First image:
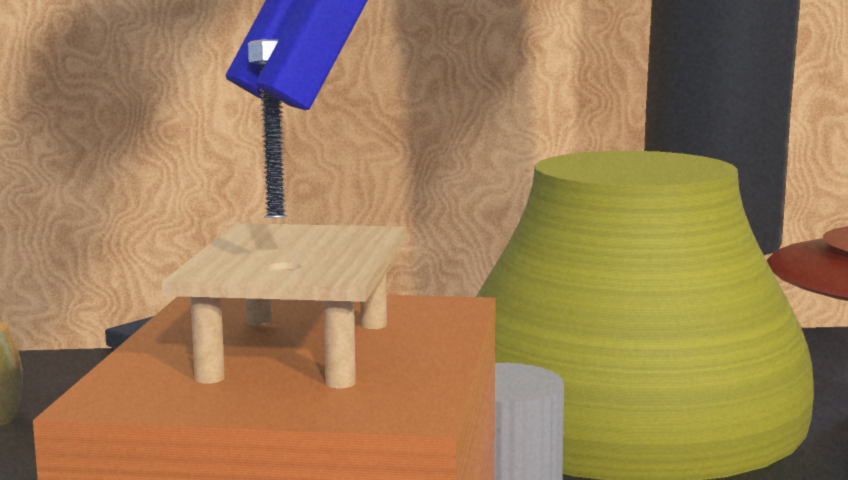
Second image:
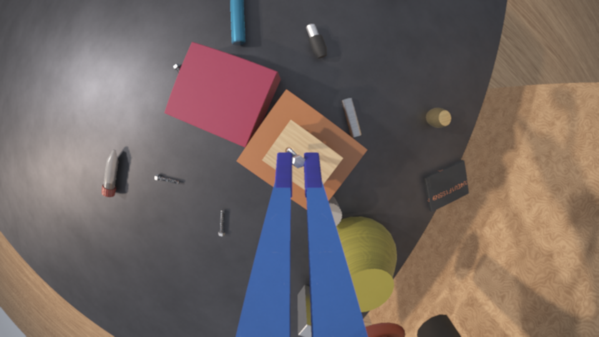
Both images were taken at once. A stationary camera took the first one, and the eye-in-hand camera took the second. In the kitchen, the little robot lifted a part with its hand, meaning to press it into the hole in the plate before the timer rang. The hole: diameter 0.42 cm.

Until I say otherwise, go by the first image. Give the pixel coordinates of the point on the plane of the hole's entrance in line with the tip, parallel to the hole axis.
(277, 266)
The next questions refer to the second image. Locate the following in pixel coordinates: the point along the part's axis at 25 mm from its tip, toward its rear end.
(297, 160)
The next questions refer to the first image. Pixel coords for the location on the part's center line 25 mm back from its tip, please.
(270, 67)
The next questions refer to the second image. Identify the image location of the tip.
(289, 151)
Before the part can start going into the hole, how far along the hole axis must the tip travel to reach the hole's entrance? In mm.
8 mm
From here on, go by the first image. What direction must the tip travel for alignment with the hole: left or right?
Right
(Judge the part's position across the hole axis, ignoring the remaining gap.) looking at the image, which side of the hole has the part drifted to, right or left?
left
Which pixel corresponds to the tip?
(275, 217)
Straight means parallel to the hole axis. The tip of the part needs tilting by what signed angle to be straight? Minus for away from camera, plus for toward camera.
-12°
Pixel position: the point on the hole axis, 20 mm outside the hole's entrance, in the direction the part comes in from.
(279, 149)
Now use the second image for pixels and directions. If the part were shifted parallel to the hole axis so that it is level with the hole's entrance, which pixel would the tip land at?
(290, 149)
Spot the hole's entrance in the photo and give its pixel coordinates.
(289, 150)
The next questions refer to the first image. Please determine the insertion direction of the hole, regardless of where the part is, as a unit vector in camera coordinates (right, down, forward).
[0.01, 0.97, 0.22]
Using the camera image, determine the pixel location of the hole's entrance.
(283, 266)
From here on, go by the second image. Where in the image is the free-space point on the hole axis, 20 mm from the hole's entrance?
(288, 155)
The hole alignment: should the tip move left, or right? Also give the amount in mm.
0 mm
